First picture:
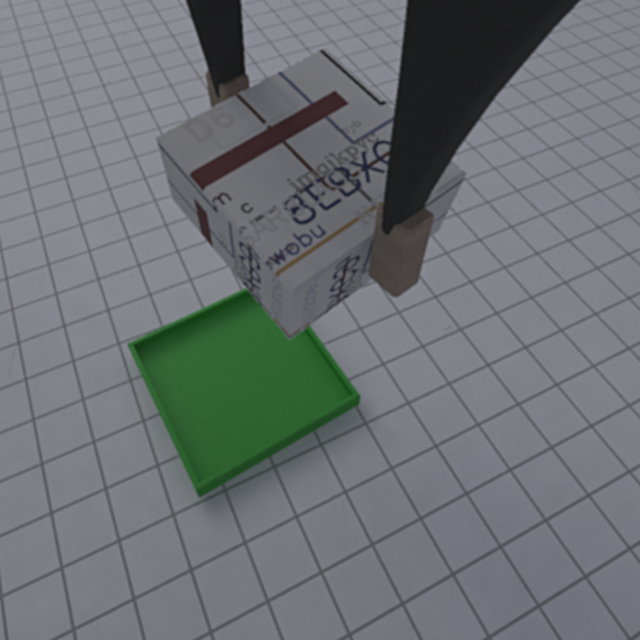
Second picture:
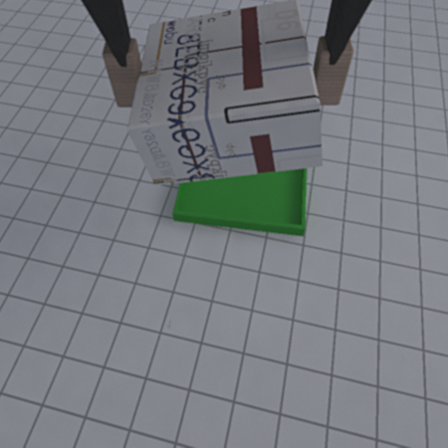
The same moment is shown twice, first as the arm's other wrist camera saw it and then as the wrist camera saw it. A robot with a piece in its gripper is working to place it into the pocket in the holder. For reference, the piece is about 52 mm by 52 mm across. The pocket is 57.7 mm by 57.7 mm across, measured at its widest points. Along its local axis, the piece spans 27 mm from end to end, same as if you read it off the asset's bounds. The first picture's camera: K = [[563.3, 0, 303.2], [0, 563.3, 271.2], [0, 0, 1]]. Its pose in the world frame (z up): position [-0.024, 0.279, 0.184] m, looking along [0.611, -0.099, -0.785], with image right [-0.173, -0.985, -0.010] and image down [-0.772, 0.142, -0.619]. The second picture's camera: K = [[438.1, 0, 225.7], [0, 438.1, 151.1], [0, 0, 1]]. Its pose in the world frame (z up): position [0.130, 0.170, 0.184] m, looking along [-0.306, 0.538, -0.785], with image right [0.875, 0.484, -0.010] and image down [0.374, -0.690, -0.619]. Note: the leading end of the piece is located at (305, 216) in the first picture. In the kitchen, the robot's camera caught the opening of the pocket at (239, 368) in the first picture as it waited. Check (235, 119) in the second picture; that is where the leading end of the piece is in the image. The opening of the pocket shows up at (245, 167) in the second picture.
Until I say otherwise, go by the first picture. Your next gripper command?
Tilt the piece's back end 2° left and 11° farther from the camera, pivoting on its lower end. Twist it 8° clockwise, as seen from its back end. Move the piece 25 mm left and 9 mm closer to the camera. Then slide it straight in.
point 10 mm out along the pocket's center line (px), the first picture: (236, 354)
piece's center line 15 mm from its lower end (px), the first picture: (308, 183)
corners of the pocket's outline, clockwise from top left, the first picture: (132, 344), (271, 279), (353, 393), (198, 482)
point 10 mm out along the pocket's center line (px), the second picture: (245, 155)
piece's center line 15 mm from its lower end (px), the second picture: (228, 86)
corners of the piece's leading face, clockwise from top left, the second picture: (172, 83), (300, 64), (319, 166), (158, 184)
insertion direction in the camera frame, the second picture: [0.01, 0.62, 0.79]
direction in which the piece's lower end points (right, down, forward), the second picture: [0.19, 0.66, 0.73]
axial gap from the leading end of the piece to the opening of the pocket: 64 mm
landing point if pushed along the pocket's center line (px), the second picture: (234, 212)
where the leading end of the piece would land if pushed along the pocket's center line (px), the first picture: (306, 338)
